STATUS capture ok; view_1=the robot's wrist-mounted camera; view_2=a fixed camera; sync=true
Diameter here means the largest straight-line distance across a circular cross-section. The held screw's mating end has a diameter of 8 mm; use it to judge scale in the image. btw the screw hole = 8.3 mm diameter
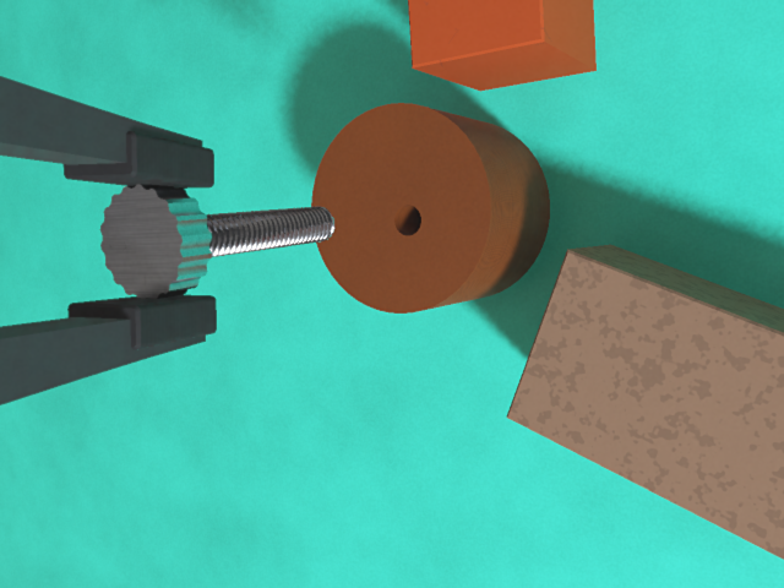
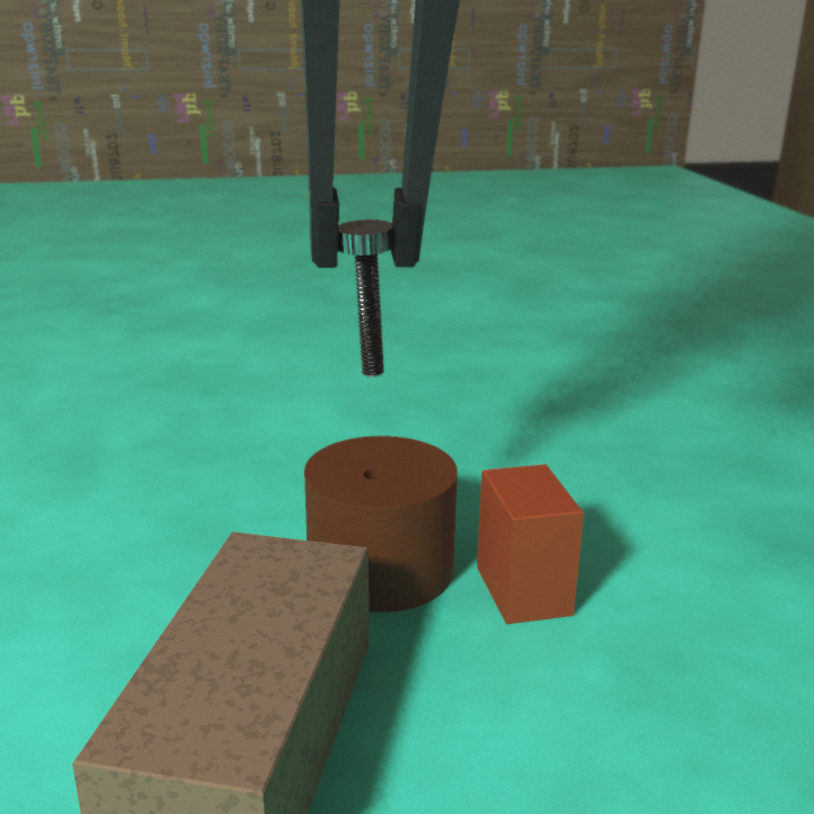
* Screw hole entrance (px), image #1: (407, 220)
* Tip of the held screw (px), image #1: (320, 223)
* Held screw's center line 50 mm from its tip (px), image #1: (147, 242)
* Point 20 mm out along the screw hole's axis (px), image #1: (367, 220)
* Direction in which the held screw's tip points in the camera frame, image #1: [0.49, -0.15, 0.86]
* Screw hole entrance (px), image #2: (374, 474)
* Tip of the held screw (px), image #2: (373, 373)
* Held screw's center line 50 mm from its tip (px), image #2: (364, 231)
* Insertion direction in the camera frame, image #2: [-0.01, 0.91, 0.41]
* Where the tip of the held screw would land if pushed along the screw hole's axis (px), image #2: (373, 475)
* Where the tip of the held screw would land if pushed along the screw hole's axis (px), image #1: (411, 222)

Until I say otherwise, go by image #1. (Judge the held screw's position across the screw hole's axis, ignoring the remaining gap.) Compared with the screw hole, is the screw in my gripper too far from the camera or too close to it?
It's too close to the camera.

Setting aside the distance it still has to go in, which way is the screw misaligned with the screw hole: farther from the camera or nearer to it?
Nearer

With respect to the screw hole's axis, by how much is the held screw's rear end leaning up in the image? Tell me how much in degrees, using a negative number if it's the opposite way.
-3

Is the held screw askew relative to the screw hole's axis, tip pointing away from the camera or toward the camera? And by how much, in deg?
Away, 1 degree

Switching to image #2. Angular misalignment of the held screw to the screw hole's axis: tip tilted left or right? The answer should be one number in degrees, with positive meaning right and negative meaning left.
3

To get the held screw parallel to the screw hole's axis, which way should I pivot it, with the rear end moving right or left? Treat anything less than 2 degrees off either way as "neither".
Right
